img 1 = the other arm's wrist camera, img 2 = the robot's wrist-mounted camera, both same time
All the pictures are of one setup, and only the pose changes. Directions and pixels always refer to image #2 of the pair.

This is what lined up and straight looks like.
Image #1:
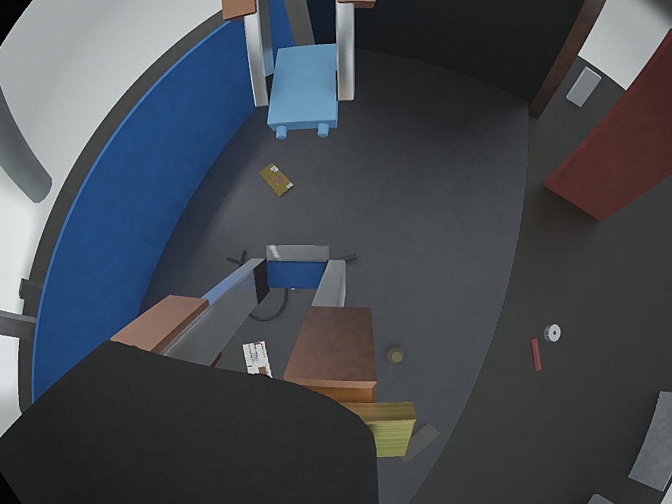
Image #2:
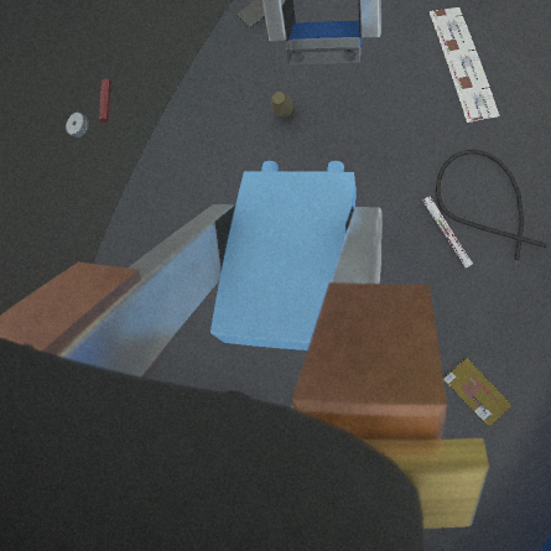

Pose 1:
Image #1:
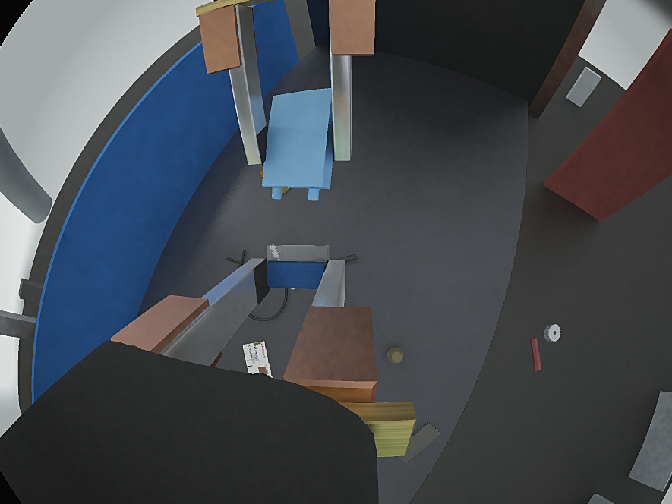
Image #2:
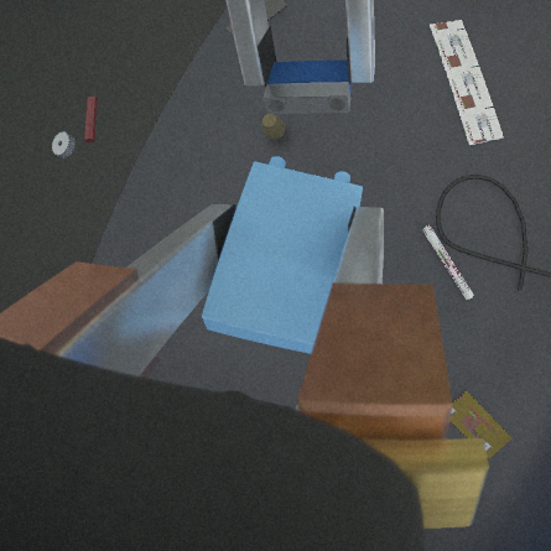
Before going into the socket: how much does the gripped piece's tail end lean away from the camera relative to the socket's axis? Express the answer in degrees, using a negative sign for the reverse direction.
-3.8

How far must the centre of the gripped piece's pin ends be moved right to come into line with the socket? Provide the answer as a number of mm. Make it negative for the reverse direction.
-6.0

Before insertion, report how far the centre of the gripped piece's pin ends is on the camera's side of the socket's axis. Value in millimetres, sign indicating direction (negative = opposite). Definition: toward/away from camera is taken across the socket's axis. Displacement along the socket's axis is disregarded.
-5.2
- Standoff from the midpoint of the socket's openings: 26.9 mm
